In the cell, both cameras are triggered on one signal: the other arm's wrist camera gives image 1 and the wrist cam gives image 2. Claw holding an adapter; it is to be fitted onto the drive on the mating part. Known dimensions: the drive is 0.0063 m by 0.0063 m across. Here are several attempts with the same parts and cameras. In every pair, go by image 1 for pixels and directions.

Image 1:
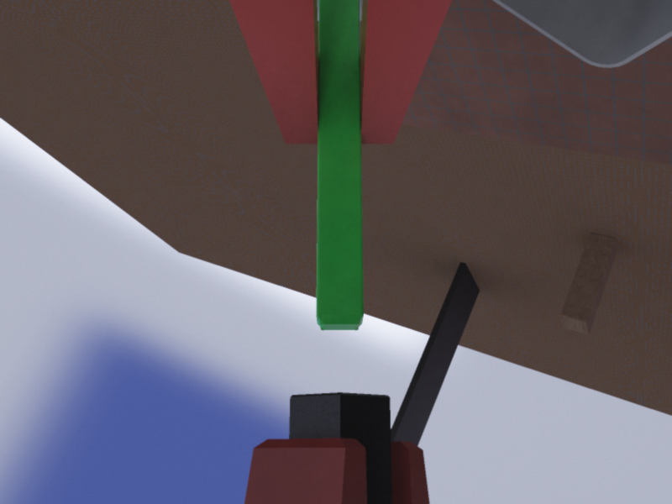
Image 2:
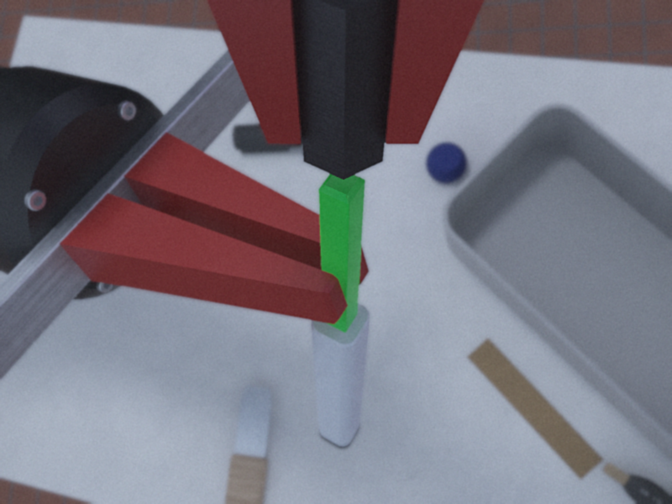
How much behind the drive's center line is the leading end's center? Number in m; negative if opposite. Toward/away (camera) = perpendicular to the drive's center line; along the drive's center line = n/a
+0.0001
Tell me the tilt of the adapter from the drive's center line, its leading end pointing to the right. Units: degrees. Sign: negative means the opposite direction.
0

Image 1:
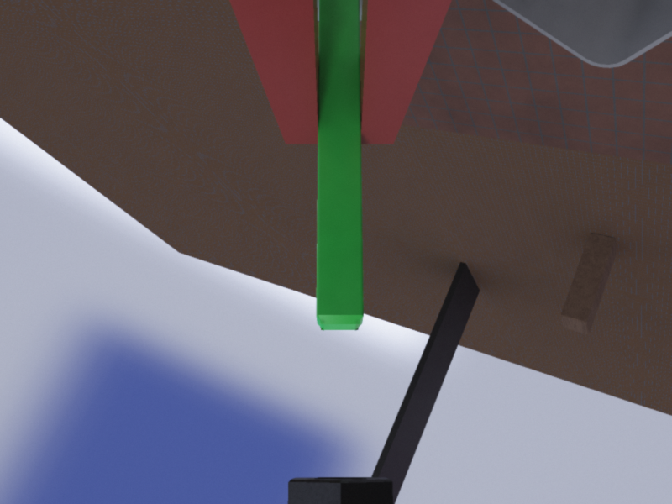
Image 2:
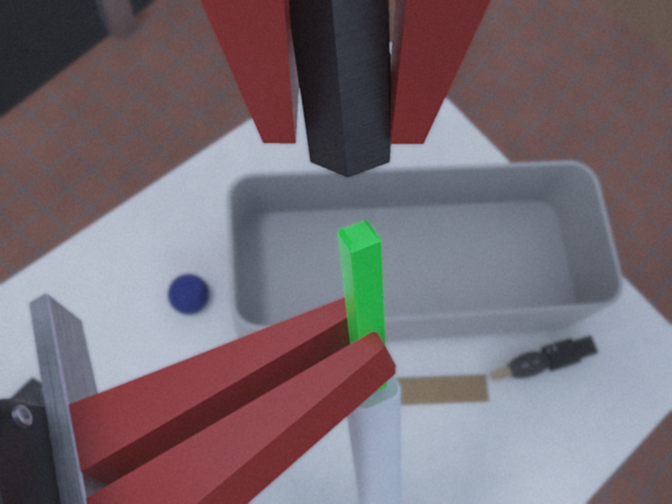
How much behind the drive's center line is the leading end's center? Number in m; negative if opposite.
-0.0001
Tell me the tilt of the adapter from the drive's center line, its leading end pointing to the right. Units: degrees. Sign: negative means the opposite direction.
0

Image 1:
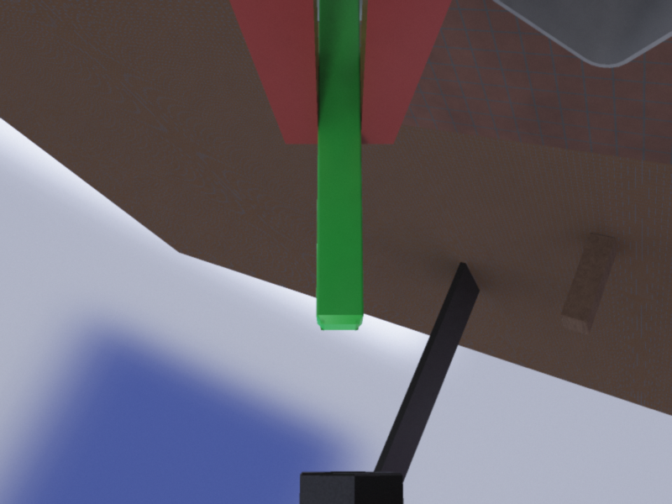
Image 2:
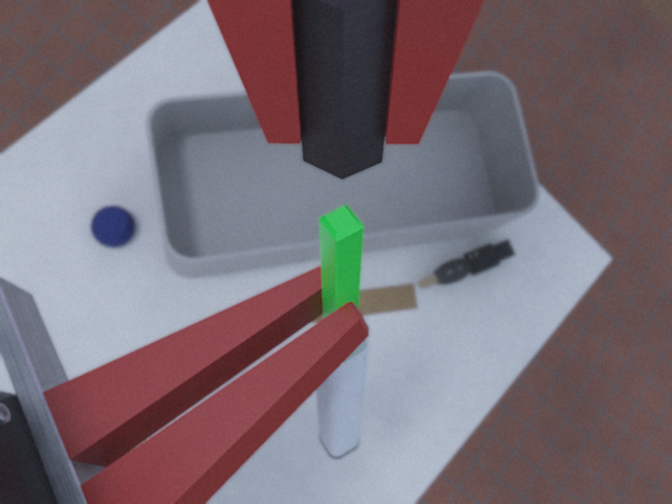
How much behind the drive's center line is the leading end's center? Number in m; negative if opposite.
+0.0010
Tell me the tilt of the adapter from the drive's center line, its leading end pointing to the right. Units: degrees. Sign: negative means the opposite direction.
0

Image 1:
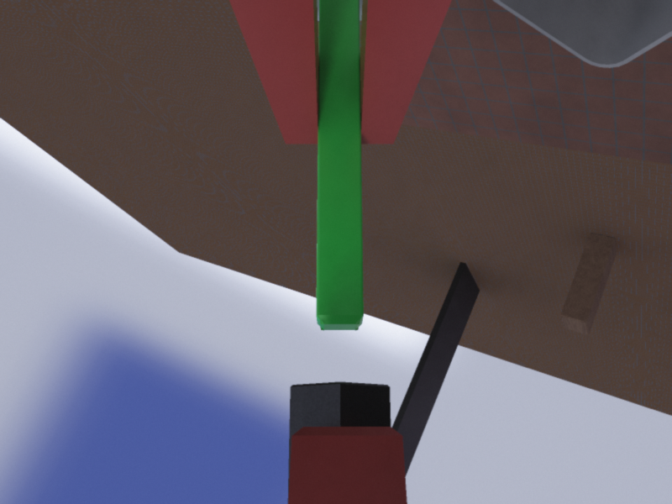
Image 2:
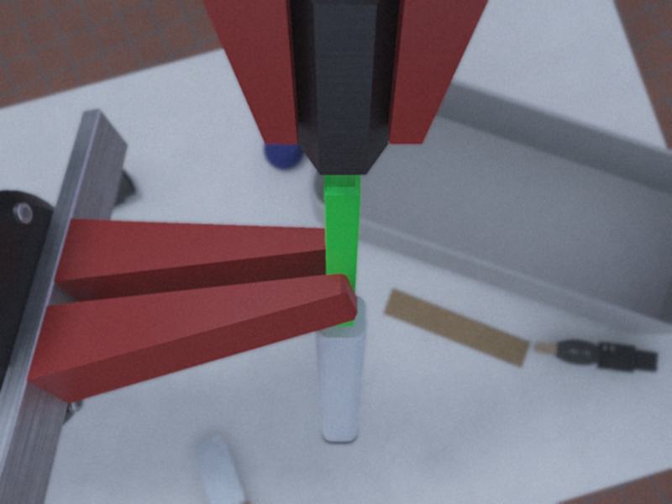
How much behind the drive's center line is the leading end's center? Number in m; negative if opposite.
0.0000
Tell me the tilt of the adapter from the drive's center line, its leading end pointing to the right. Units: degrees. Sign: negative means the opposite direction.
0

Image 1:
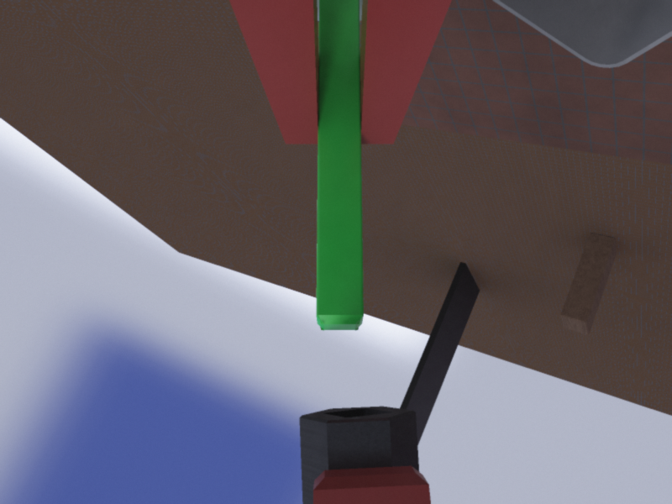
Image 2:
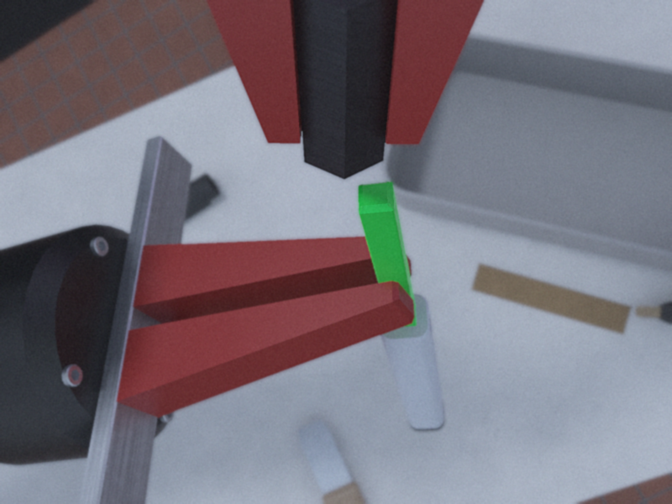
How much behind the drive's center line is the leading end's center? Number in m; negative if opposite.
-0.0036
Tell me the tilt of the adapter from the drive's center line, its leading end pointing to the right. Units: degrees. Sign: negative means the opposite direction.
-2

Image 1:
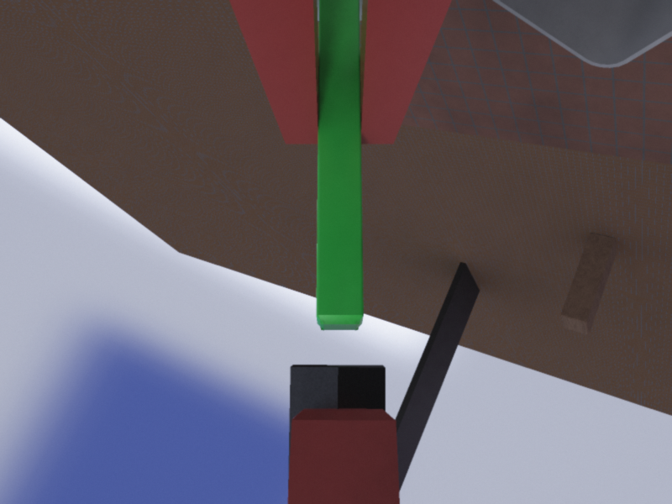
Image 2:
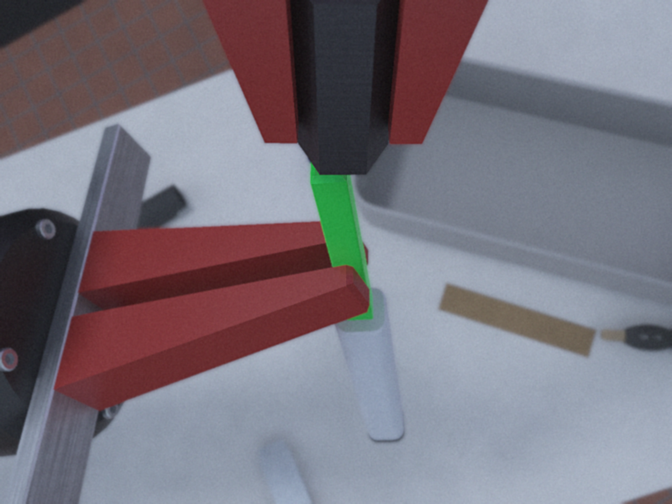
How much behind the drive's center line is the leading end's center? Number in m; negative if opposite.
+0.0032
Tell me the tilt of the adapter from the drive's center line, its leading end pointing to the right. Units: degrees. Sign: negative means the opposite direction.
0
